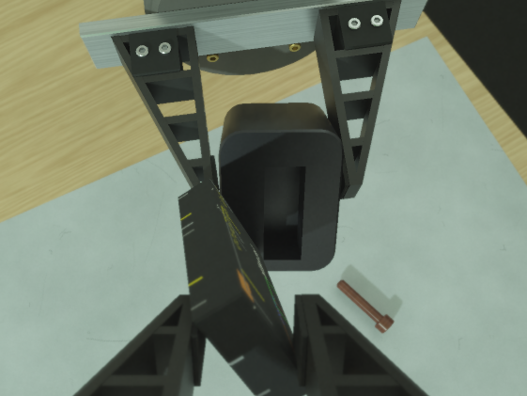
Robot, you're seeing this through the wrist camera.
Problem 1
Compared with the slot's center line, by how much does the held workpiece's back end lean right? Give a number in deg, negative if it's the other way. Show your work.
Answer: Tip at (220, 225)
50 mm back along its center line: (242, 304)
If it were straight, that would be at (211, 306)
The difference has a component of 31.7 px right
At about 3.97 px/mm, that's 31.7 / 3.97 = 8.0 mm
Its back end leans asin(8.0 / 50) = 9° that way, so its tip points left
Final answer: 9
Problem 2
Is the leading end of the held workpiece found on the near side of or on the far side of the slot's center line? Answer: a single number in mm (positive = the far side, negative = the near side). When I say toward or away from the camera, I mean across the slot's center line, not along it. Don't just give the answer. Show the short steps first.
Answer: Tip at (220, 225), slot at (283, 215)
Gap along the axis ≈ 2.2 mm
Pushed straight in, it lands at (220, 222)
Its miss has a component of 5.4 px to the far side
Scale that way ≈ 2.73 px/mm
Offset = 5.4 / 2.73 = 2.0 mm
Final answer: 2.0
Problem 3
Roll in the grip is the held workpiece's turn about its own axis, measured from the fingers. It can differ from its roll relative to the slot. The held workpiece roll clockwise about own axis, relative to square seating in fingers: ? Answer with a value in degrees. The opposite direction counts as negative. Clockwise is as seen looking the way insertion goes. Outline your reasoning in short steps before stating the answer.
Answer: Across its tip, its midline runs from (206, 233) to (234, 216)
Square in the fingers, that would run from (204, 226) to (236, 223)
So it's rolled about 30° counterclockwise
Final answer: -30
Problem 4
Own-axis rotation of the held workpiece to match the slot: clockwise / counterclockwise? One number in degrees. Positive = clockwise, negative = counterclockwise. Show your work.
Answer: Across its tip, its midline runs from (206, 233) to (234, 216)
Matched to the slot, that would run from (204, 226) to (236, 223)
So it's rolled about 30° counterclockwise
Final answer: 30
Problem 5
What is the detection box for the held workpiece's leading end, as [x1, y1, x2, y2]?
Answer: [180, 178, 257, 267]
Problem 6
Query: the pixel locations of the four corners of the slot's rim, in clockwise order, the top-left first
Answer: (264, 167), (305, 166), (301, 259), (263, 260)
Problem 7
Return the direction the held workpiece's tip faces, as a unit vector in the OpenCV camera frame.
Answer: [-0.14, -0.48, 0.86]
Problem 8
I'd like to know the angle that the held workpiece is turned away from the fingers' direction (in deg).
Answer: 9
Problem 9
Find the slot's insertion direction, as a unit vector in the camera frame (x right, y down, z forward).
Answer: [0.02, -0.49, 0.87]
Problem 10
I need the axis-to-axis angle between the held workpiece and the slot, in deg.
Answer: 9
